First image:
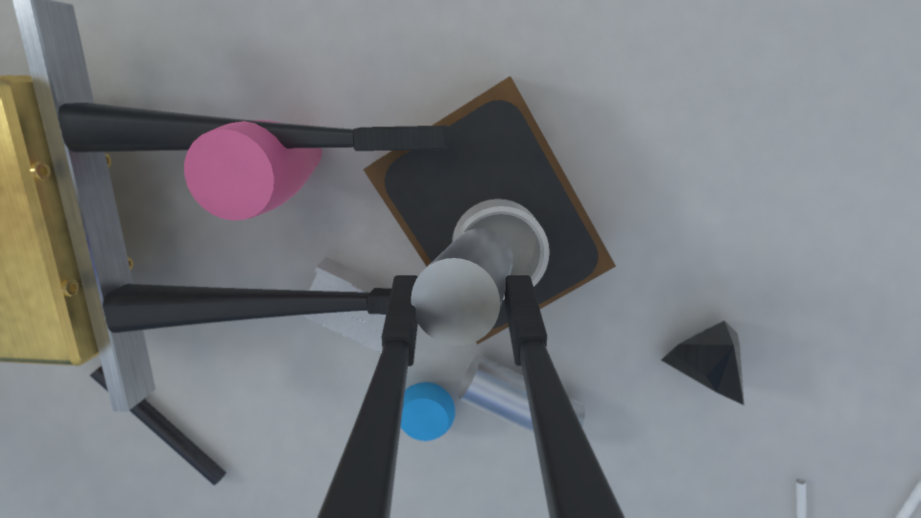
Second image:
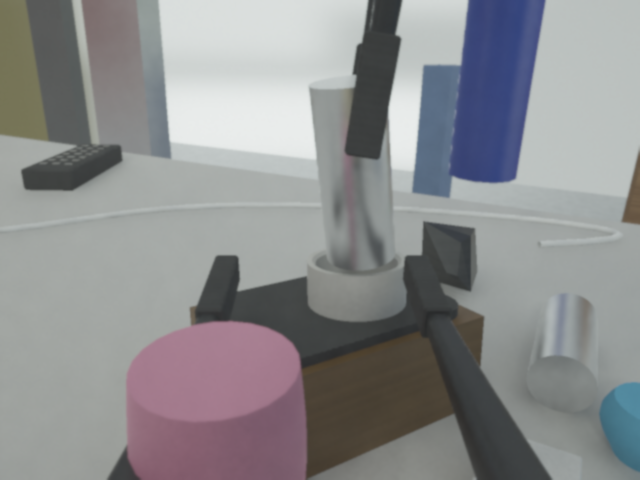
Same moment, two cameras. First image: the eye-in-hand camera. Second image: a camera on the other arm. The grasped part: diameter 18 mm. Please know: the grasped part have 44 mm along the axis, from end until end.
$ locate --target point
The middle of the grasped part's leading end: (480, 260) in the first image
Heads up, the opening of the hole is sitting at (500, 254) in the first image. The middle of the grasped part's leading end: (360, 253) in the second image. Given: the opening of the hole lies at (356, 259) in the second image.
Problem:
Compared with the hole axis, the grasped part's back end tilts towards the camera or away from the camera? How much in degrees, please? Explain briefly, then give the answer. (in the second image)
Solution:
If it were straight, the grasped part would be seen about 72° from end-on
It's seen about 62° from end-on
Its back end leans 72 - 62 = 10° towards the camera, so its tip points away from the camera
Answer: 10 degrees towards

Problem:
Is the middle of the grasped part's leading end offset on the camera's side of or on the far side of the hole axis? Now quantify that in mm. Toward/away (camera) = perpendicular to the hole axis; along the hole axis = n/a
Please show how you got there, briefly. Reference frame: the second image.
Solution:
The second image: tip at (360, 253), hole at (356, 259)
The first image: tip at (480, 260), hole at (500, 254)
Let g be the gap along the axis, d the offset away from the second image's camera, and s the offset to the right in the second image
s ≈ 1.1 mm
In the second image it looks 1.4 mm out along the axis: 0.95 g + 0.32 d = 1.4
In the first image it looks -5.8 mm across the axis (right is positive): 0.93 d - 0.37 s = -5.8
Solving: g = 3.4 mm, d = -5.8 mm
Answer: 5.8 mm to the camera's side

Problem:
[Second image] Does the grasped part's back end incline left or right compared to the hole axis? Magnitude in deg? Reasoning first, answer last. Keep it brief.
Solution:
Tip at (360, 253)
30 mm back along its center line: (352, 141)
If it were straight, that would be at (361, 137)
The difference has a component of 8.7 px left
At about 4.14 px/mm, that's 8.7 / 4.14 = 2.1 mm
Its back end leans asin(2.1 / 30) = 4° that way, so its tip points right
Answer: 4 degrees left

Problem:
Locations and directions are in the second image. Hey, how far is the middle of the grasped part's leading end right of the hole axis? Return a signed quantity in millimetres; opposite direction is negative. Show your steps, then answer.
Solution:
Tip at (360, 253), hole at (356, 259)
Gap along the axis ≈ 3.5 mm
Pushed straight in, it lands at (360, 266)
Its miss has a component of 4.3 px right
Scale that way ≈ 3.7 px/mm
Offset = 4.3 / 3.7 = 1.2 mm
Answer: 1.2
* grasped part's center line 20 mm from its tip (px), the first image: (470, 276)
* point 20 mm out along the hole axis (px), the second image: (356, 187)
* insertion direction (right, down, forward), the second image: [0.02, 0.96, 0.28]
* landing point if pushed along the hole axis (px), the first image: (479, 257)

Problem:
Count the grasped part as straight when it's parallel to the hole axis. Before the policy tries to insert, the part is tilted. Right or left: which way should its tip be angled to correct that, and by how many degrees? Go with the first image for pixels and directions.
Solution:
Left, 8 degrees

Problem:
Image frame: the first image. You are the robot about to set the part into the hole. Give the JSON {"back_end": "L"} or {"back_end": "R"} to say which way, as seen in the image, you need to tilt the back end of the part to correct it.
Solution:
{"back_end": "R"}
